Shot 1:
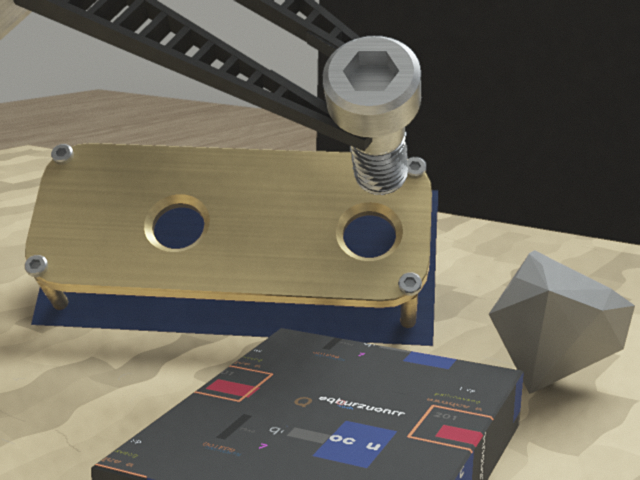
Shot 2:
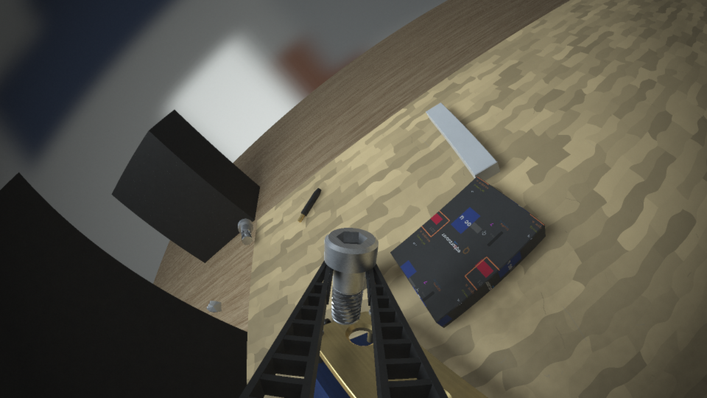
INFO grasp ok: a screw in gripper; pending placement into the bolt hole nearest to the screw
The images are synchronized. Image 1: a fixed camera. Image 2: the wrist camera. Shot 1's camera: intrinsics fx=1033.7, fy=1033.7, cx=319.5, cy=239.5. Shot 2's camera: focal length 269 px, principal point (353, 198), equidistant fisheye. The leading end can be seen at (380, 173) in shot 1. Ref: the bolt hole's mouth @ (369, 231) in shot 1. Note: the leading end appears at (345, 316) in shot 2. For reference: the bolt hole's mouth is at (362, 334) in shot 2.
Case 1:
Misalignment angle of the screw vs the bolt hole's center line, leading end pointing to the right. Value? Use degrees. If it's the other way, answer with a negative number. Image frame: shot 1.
3
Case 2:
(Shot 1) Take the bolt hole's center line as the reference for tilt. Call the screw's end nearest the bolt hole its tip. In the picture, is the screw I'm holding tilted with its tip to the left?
No
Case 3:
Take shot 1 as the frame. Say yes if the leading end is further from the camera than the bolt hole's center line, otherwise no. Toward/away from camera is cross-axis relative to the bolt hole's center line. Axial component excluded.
yes
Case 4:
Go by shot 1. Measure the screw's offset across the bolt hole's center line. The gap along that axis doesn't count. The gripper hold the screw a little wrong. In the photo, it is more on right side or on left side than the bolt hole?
Right side
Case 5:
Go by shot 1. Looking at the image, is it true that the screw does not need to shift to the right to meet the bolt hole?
Yes
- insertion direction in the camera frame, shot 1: [0.05, 0.47, 0.88]
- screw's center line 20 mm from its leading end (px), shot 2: (347, 287)
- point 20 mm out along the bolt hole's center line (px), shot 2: (365, 308)
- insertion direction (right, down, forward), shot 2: [-0.05, 0.96, 0.27]
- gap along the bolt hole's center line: 17 mm
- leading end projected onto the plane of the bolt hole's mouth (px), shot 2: (344, 337)
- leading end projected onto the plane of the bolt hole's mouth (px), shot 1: (381, 201)
